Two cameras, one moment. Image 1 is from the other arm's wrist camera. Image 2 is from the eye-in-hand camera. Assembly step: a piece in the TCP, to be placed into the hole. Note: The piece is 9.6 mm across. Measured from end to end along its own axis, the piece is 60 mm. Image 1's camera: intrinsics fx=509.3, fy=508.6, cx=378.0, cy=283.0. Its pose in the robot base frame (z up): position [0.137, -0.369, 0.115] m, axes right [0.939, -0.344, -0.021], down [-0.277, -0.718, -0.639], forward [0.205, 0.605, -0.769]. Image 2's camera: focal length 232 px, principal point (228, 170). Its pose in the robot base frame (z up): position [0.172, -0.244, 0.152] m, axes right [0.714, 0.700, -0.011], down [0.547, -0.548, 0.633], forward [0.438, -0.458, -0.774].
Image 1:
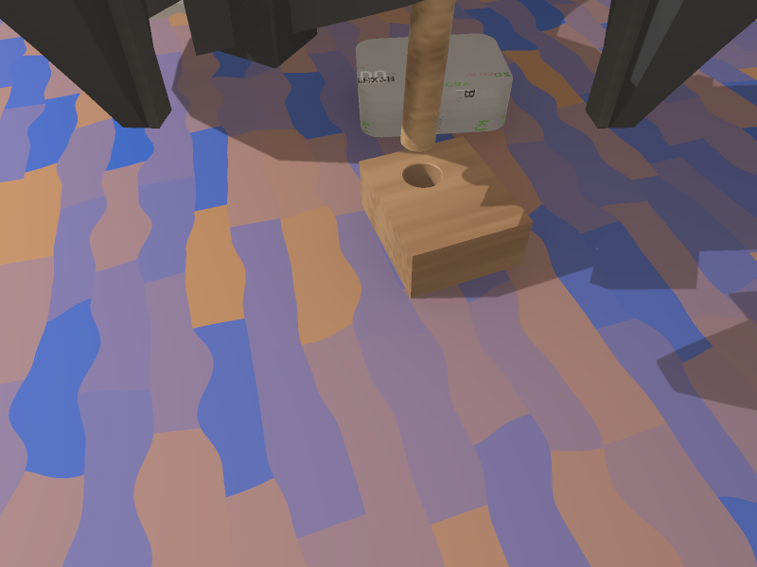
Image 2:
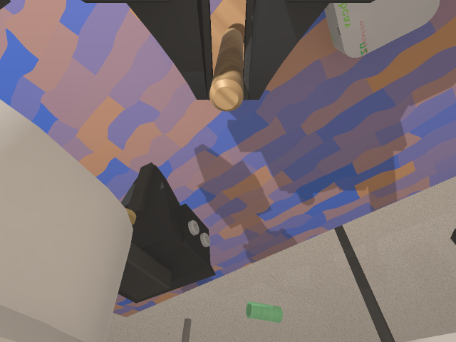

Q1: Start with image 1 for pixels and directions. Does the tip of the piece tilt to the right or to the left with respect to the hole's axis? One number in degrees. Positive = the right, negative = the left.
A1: -3

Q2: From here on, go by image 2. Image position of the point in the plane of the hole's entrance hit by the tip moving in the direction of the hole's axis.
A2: (232, 34)

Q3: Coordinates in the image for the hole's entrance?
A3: (237, 37)

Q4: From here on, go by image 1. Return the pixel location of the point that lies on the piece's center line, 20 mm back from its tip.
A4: (424, 79)

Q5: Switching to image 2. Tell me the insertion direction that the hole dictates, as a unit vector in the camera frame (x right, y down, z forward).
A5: [0.01, -0.63, 0.77]

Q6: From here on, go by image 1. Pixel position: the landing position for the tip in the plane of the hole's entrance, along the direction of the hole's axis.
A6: (415, 178)

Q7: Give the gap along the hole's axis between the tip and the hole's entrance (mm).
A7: 11.9

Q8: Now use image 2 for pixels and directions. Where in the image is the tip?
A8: (232, 39)

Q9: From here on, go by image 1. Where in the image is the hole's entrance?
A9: (422, 174)

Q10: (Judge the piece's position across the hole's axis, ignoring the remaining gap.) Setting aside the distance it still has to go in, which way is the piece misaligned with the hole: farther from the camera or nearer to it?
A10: Nearer

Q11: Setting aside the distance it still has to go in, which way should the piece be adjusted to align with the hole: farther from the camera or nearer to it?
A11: Farther

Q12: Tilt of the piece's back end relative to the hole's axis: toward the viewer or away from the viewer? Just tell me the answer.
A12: Toward

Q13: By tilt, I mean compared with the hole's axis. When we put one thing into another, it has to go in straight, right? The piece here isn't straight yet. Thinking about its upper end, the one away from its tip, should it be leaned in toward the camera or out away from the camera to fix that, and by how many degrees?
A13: Out away from the camera, 3 degrees.

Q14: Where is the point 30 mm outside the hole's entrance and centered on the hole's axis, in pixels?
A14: (428, 80)

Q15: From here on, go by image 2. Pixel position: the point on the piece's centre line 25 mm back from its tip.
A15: (230, 56)

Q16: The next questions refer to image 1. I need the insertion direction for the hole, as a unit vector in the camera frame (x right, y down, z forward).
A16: [0.02, 0.64, 0.77]

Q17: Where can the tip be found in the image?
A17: (417, 144)

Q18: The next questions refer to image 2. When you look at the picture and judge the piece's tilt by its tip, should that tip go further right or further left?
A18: The tip should go further left.

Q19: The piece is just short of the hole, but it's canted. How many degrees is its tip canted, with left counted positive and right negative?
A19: -2°
